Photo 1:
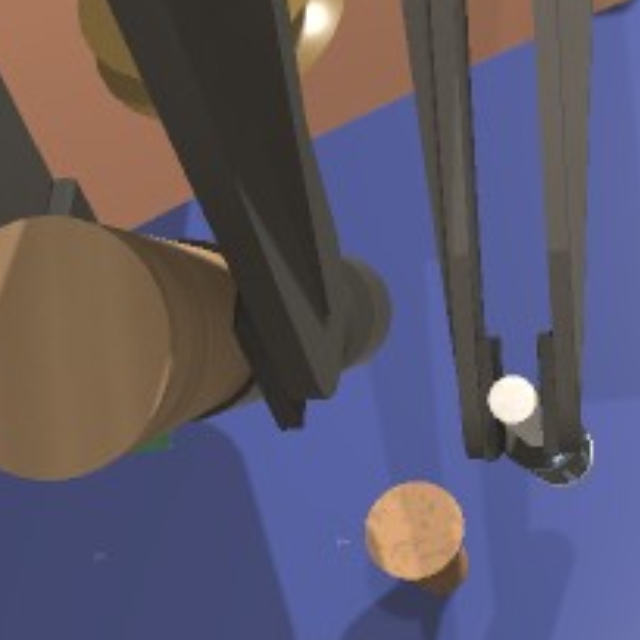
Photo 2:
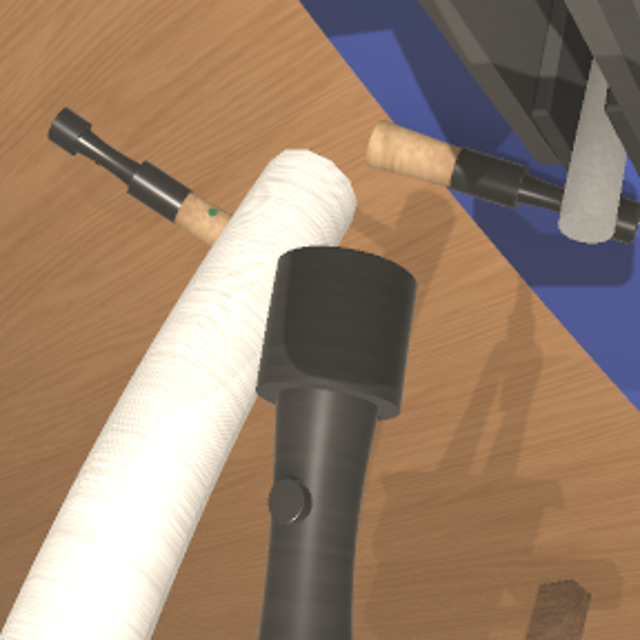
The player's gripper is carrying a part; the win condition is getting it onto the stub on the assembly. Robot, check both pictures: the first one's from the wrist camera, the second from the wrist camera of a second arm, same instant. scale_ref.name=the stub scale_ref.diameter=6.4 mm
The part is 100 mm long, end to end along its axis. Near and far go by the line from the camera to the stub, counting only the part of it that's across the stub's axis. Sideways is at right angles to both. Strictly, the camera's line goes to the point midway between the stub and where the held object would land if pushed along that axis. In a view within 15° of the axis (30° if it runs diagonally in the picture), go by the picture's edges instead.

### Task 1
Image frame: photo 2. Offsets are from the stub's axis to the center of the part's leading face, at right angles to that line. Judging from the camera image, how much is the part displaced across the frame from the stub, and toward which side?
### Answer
24.4 mm toward the left

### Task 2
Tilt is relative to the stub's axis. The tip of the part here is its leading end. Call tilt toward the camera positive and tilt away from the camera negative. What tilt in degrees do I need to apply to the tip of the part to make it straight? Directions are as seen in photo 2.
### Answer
-8°

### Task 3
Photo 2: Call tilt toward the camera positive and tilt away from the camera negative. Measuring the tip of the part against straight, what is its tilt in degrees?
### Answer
+8°

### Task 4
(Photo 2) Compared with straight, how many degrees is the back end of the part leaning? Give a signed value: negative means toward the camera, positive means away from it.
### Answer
+8°

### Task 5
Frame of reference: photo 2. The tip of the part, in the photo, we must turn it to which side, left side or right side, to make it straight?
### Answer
right

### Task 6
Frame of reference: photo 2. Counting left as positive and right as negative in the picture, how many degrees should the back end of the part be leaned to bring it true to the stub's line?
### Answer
4°
